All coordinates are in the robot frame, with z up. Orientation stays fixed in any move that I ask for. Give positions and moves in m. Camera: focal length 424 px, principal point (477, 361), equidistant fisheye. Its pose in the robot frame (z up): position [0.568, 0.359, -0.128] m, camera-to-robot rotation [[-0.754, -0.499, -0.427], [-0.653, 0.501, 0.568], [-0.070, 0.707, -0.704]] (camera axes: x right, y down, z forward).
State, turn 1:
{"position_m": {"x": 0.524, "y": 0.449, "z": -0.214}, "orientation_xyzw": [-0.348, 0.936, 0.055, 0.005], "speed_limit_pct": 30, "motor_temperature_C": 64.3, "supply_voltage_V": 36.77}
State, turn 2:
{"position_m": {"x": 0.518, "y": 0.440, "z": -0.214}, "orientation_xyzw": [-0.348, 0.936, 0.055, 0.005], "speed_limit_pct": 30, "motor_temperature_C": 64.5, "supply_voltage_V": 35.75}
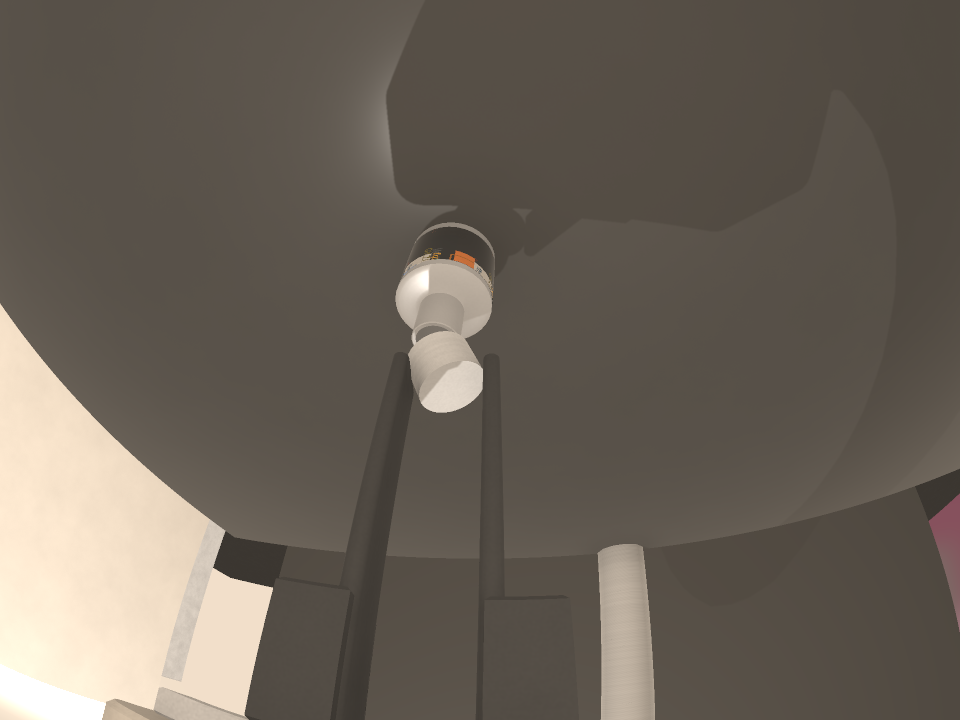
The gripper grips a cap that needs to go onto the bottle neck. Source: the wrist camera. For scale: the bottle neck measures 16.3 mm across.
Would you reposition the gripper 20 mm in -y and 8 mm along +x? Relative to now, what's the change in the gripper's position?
{"x": 0.008, "y": -0.020, "z": 0.000}
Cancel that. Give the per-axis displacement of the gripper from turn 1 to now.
{"x": -0.006, "y": -0.009, "z": 0.000}
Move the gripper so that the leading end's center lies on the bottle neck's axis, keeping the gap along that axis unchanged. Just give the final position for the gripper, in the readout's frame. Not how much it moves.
{"x": 0.519, "y": 0.442, "z": -0.214}
